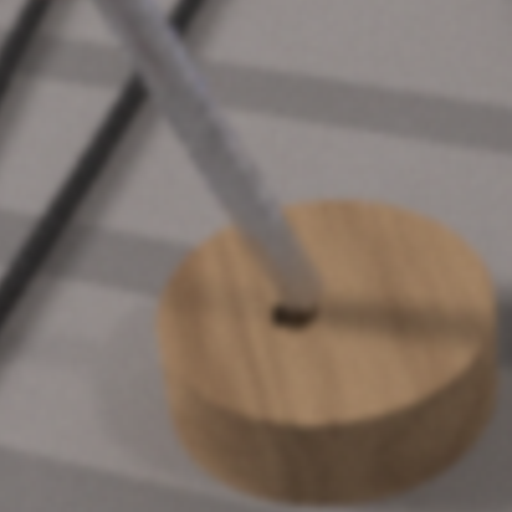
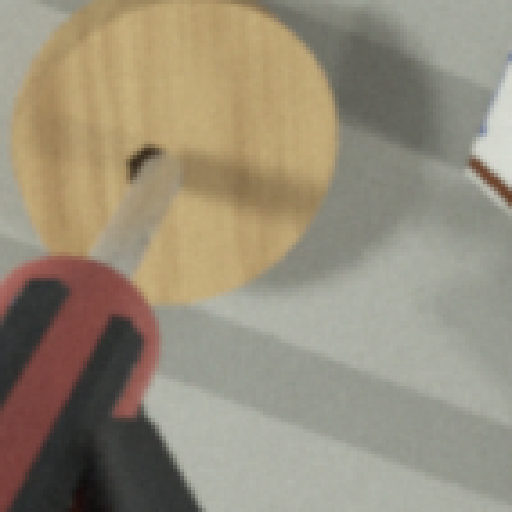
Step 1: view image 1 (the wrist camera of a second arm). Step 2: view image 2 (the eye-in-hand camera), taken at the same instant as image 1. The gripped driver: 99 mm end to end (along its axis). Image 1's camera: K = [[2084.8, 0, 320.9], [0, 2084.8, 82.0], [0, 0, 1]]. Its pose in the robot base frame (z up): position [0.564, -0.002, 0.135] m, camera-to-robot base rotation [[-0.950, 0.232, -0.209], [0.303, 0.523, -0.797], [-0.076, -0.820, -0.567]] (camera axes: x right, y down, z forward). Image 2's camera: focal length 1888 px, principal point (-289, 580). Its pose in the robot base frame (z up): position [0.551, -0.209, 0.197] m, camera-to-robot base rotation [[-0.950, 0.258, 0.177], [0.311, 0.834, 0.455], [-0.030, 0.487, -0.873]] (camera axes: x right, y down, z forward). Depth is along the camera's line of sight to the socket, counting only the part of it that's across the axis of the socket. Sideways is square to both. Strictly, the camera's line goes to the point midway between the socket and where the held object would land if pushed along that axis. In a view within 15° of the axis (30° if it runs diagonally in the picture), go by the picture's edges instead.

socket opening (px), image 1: (295, 313)
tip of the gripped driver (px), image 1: (306, 296)
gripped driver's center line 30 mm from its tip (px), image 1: (156, 53)
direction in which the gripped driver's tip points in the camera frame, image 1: [0.41, 0.73, 0.55]
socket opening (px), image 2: (149, 168)
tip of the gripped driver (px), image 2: (164, 171)
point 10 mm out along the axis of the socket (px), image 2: (167, 199)
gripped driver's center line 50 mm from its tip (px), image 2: (50, 374)
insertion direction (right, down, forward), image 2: [0.03, -0.49, 0.87]
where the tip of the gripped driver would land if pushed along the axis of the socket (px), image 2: (161, 166)
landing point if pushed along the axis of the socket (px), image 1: (307, 311)
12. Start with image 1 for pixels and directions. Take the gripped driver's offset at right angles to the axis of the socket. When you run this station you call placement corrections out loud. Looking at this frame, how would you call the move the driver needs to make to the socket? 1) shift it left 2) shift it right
1
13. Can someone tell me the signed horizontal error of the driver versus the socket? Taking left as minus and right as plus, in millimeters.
+1.2 mm
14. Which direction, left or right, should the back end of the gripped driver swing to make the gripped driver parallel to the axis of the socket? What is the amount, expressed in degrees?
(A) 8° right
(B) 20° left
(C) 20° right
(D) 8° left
C
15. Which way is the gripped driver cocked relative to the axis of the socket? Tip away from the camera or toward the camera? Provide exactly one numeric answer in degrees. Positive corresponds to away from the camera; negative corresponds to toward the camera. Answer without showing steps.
+1
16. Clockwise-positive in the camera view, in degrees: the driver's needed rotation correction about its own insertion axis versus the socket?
-11°
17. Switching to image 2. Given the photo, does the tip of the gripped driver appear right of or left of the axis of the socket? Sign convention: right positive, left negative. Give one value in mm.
+1.1
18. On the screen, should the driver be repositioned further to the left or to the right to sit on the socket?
It should be repositioned further to the left.
